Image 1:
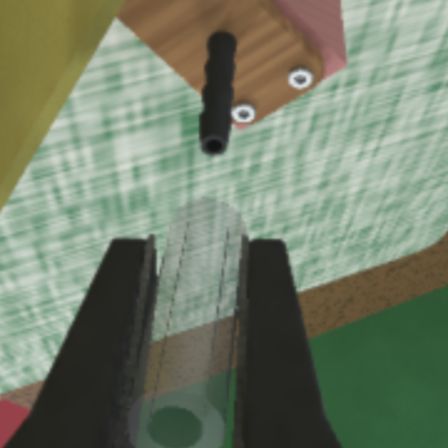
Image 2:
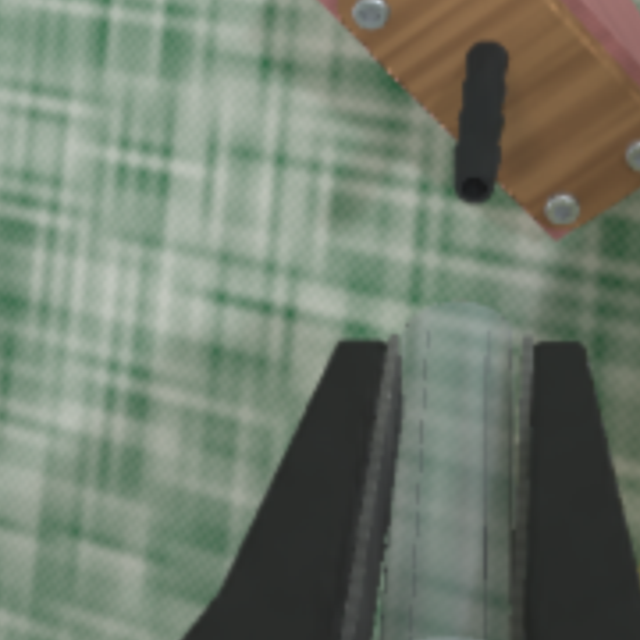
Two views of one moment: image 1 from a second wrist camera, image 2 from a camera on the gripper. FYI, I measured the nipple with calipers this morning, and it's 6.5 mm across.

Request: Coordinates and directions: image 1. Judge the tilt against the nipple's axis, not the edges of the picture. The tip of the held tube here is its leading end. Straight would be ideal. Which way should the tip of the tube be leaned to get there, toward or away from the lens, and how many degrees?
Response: Toward the lens, 9°

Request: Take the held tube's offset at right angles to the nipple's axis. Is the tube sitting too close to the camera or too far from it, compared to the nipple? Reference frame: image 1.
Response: Too close

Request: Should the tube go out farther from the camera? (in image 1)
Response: Yes

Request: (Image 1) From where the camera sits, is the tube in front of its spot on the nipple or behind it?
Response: in front

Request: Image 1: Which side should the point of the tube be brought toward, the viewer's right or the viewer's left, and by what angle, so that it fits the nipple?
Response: The viewer's left, 4°

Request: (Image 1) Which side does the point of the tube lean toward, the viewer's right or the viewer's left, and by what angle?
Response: The viewer's right, 4°

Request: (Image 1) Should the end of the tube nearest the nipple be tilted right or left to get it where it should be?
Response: left
